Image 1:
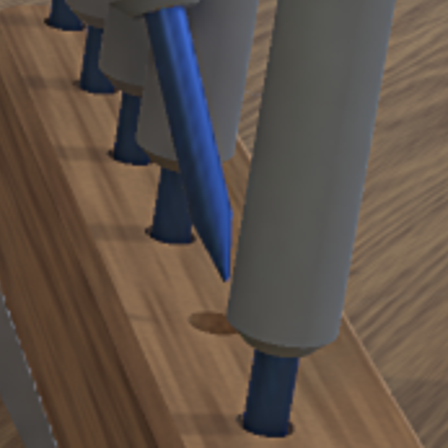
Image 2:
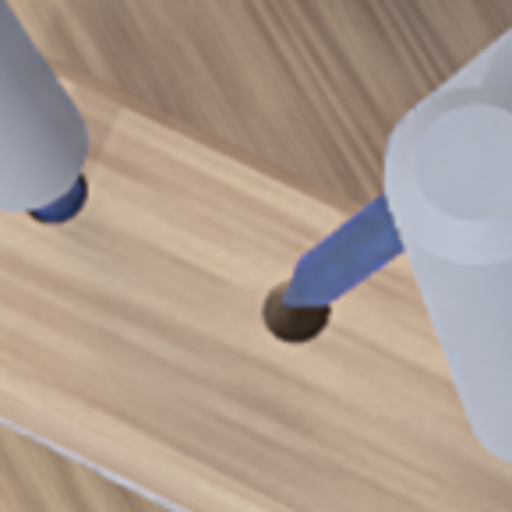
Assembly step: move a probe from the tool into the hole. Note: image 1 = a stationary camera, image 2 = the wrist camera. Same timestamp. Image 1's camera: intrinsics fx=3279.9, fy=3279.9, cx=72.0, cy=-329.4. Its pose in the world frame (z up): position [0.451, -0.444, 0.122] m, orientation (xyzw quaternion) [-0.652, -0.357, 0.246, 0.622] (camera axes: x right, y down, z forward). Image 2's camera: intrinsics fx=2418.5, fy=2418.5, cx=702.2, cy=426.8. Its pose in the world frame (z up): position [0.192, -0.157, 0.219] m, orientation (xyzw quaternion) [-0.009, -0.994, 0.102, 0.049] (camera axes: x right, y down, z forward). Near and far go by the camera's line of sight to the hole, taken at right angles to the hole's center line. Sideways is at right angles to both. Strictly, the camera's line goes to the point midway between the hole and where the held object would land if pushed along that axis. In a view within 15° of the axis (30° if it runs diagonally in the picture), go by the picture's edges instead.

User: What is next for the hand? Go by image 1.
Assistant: Swing the probe's back end 23° right and 23° towards the camera, pivoting on its tip. Then push it straight in.
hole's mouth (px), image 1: (214, 323)
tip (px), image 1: (226, 281)
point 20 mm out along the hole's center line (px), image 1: (243, 146)
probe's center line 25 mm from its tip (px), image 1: (173, 50)
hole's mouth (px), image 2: (296, 311)
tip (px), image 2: (287, 302)
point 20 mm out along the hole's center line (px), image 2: (253, 233)
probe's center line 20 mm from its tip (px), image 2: (389, 225)
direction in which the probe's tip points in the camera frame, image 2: [-0.53, 0.25, 0.81]
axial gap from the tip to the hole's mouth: 5 mm
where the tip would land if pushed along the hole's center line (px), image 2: (296, 318)
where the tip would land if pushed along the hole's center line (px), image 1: (219, 322)

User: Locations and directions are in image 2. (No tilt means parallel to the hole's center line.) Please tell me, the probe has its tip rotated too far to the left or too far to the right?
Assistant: Too far to the left.

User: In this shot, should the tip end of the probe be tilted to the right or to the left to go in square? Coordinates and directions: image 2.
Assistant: It should be tilted to the right.
